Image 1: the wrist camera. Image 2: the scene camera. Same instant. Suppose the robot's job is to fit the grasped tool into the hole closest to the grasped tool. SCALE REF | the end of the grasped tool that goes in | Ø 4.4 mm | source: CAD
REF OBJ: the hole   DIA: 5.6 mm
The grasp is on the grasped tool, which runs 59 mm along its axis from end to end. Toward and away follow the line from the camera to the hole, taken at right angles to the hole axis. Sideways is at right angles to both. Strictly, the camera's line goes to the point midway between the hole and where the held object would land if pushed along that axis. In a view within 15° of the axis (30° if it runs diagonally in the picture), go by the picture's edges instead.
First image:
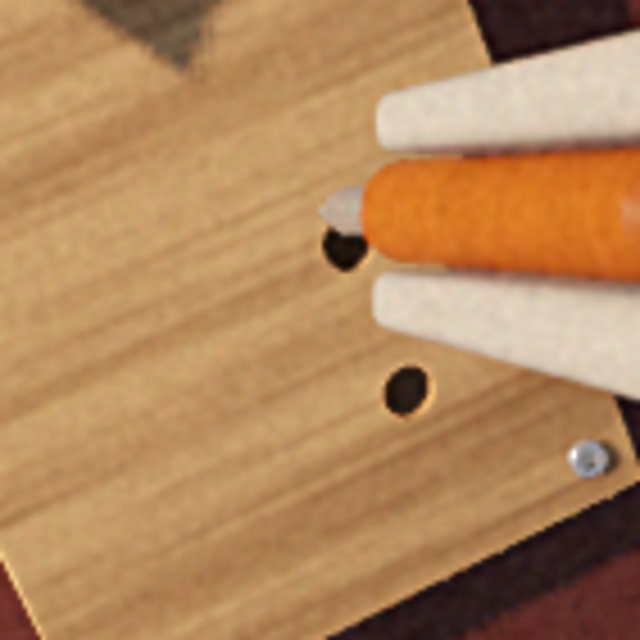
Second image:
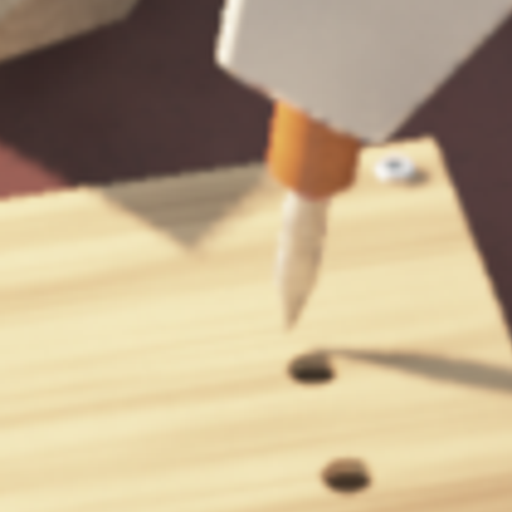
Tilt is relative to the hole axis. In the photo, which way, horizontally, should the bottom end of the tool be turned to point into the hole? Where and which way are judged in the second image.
Right

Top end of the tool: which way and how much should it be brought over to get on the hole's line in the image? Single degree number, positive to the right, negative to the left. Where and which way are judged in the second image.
-9°

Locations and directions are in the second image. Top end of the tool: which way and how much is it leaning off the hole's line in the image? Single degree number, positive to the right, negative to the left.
9°

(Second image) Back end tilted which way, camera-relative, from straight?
Away from the camera.

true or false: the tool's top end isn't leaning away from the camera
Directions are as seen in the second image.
false

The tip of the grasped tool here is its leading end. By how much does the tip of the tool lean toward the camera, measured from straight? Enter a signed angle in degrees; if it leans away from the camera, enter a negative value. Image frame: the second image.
4°

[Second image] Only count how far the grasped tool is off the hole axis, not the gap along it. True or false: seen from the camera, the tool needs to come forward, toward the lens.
True

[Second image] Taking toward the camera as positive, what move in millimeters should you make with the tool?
4 mm

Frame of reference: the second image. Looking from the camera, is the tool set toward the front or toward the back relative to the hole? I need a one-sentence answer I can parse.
It is set toward the back.

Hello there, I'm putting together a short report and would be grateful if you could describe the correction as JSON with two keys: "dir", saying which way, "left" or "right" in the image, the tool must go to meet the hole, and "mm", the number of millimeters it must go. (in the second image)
{"dir": "right", "mm": 2}
